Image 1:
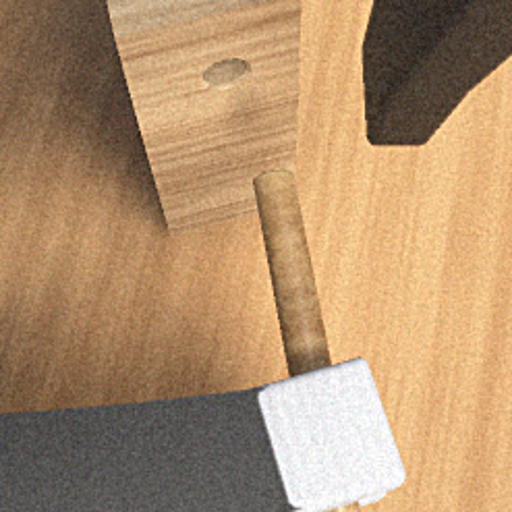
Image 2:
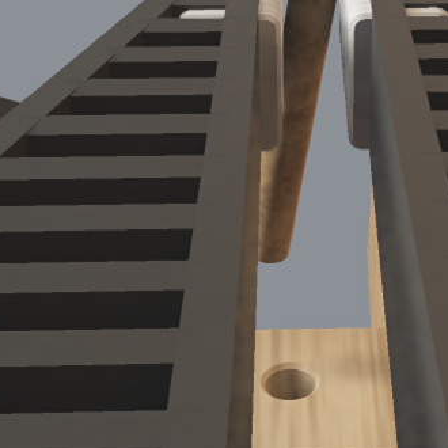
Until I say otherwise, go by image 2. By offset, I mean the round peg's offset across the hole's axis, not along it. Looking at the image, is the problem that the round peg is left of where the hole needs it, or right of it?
It's left of it.
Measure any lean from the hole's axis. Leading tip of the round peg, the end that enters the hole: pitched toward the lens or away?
Away
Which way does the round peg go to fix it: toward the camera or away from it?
Toward the camera, 1.8 mm.
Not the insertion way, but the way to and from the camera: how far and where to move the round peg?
1.8 mm closer to the camera
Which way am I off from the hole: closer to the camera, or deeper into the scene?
Deeper into the scene.
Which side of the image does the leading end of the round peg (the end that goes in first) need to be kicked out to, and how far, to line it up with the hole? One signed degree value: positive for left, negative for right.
-9°
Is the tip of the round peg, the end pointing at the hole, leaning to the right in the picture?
No
